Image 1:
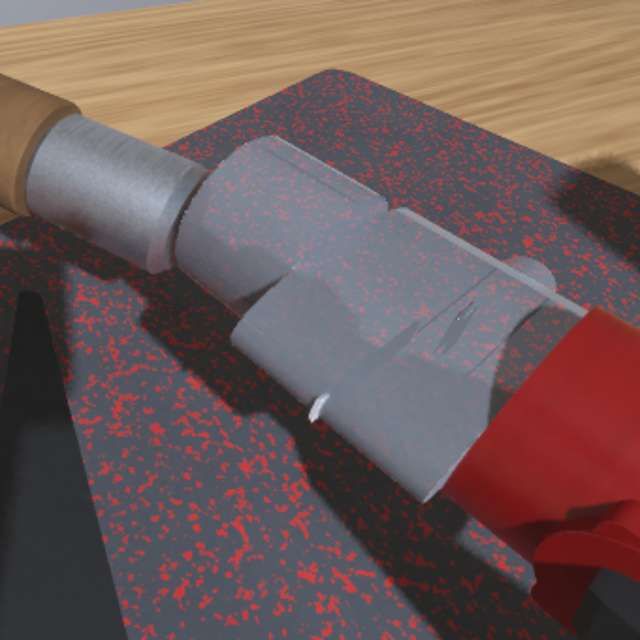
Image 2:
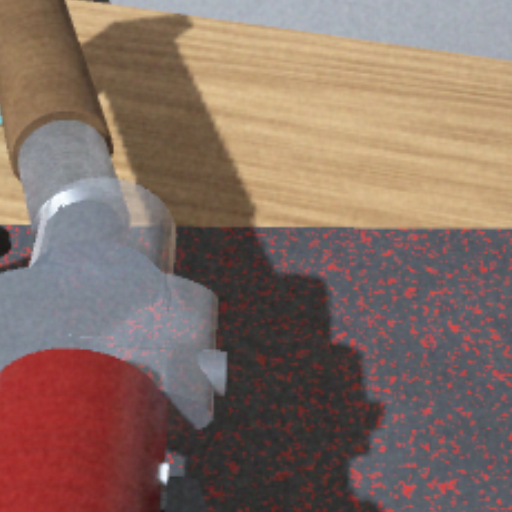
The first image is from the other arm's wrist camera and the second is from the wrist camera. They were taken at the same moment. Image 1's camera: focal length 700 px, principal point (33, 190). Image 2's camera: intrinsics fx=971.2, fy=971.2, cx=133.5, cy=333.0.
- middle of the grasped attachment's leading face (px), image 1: (232, 207)
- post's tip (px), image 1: (187, 224)
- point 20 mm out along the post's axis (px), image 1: (296, 274)
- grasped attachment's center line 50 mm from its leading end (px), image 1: (527, 407)
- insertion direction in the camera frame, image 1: [-0.80, -0.39, 0.46]
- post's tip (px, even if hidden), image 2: (83, 233)
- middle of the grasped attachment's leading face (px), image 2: (108, 231)
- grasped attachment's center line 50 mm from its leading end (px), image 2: (78, 415)
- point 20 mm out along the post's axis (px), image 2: (100, 294)
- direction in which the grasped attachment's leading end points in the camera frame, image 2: [0.09, -0.71, 0.70]
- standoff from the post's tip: 5.7 mm
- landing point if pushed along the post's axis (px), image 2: (103, 215)
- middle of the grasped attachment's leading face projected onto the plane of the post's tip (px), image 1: (203, 194)

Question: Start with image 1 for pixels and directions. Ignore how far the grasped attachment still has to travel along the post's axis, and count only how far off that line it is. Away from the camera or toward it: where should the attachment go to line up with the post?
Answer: Toward it

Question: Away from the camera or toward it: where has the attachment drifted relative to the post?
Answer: Away from it

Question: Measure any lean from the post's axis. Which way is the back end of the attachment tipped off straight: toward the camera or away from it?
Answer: The back end is tipped toward the camera.

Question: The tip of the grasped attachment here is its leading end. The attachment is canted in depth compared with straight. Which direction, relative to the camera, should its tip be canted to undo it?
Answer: Toward the camera

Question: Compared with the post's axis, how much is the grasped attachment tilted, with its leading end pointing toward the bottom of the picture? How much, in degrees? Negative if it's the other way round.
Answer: -10

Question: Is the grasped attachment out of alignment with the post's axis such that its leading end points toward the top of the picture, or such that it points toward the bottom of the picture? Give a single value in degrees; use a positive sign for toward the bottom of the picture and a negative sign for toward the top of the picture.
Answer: -10
